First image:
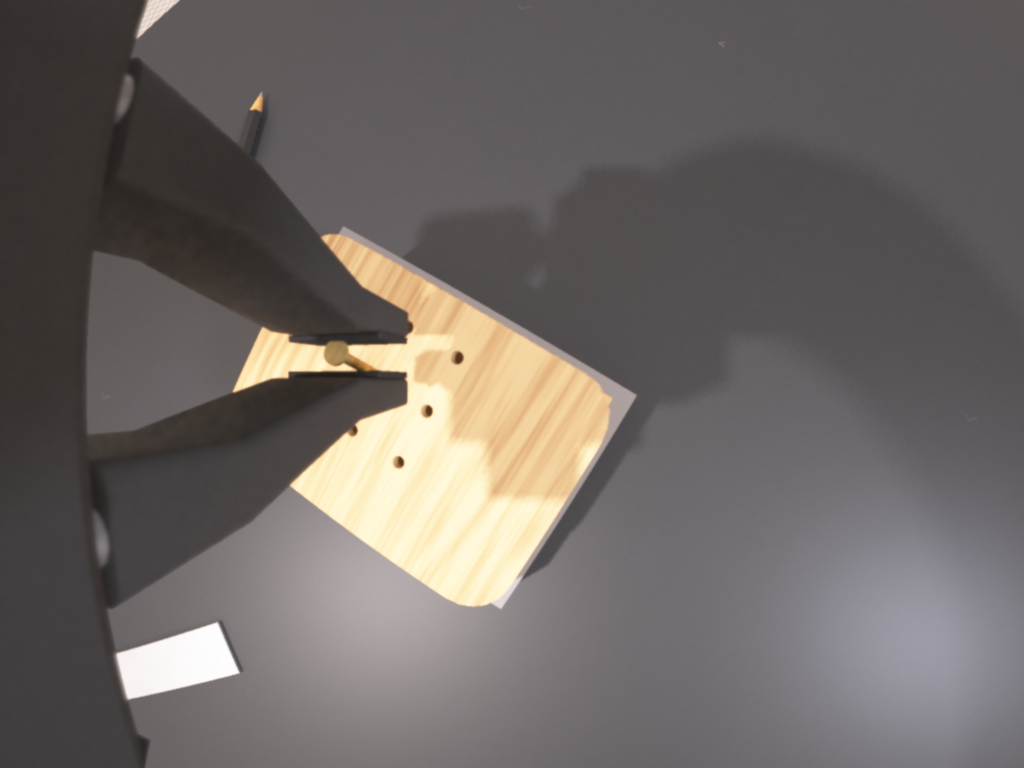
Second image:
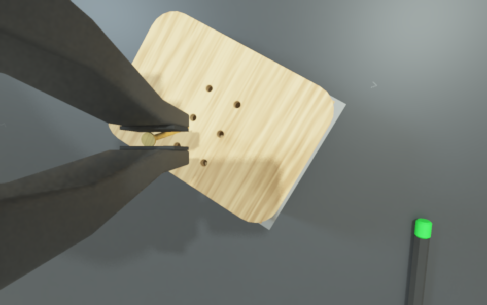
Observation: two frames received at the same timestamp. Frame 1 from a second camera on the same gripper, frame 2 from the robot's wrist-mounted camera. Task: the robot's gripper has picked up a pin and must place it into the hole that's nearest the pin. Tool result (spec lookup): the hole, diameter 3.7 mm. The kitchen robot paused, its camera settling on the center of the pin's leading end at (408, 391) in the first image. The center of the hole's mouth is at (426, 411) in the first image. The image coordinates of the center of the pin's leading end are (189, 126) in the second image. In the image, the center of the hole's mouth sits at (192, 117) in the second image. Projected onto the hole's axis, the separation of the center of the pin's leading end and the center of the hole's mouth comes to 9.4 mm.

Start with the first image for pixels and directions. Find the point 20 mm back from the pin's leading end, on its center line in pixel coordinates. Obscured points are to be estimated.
(376, 374)

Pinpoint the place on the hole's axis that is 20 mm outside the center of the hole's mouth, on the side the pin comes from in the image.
(398, 414)

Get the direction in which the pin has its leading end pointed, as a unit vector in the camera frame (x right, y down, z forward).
[0.19, 0.21, 0.96]

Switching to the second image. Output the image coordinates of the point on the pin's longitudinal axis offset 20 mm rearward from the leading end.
(171, 132)

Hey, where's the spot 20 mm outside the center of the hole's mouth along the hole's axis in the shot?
(176, 112)

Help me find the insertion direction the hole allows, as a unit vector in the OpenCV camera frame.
[0.19, 0.00, 0.98]

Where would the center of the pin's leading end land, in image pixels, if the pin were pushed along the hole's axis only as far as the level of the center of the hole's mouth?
(196, 128)

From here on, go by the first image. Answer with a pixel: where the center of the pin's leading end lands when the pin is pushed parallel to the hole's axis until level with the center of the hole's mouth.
(420, 391)

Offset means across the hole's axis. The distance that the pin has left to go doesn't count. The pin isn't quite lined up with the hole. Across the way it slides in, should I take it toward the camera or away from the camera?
toward

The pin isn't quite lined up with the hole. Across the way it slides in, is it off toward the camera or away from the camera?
away

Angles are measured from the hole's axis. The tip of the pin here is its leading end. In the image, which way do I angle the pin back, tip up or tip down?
Tip up

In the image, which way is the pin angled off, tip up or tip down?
Tip down
